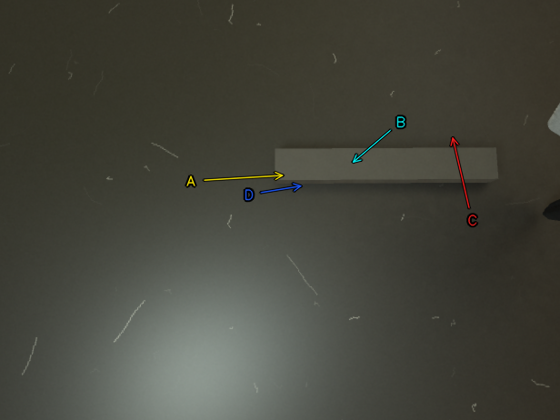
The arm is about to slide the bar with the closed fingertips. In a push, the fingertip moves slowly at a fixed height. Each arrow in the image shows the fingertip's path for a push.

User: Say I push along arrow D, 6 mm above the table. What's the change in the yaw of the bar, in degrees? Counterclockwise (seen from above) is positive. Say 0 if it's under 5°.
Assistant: 0
